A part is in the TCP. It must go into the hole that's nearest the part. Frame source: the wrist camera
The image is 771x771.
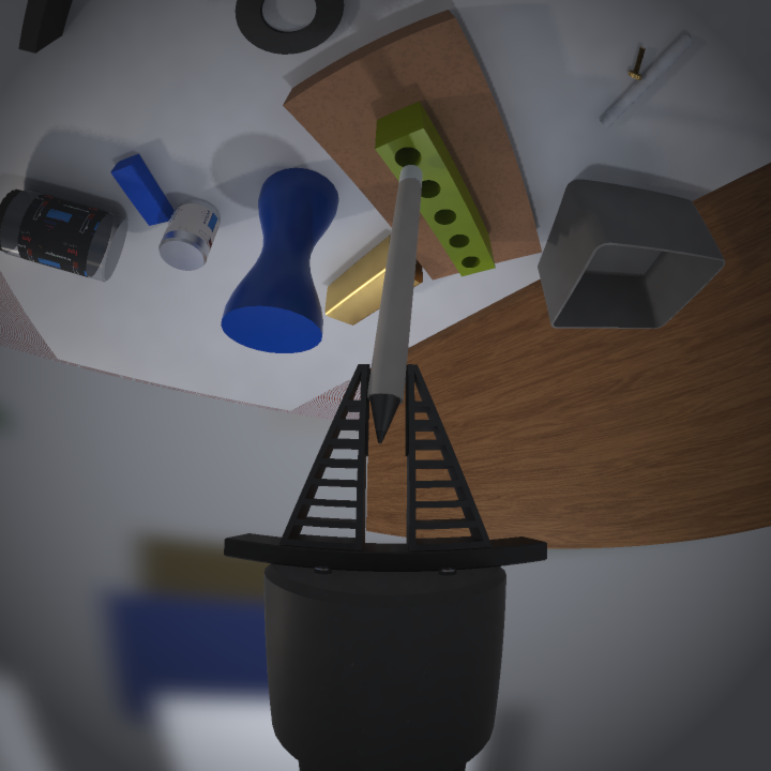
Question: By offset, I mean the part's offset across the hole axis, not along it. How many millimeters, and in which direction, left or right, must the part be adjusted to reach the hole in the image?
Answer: 1.4 mm, left
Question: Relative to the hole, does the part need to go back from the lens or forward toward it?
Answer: Forward toward the lens, 5.7 mm.
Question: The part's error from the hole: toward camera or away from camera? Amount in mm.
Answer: Away from camera, 5.7 mm.
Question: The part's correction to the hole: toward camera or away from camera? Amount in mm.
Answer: Toward camera, 5.7 mm.
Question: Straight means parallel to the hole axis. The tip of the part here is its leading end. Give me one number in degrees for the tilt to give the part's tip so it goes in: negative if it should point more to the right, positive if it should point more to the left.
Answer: +5.3°
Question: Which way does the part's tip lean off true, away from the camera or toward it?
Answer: Away
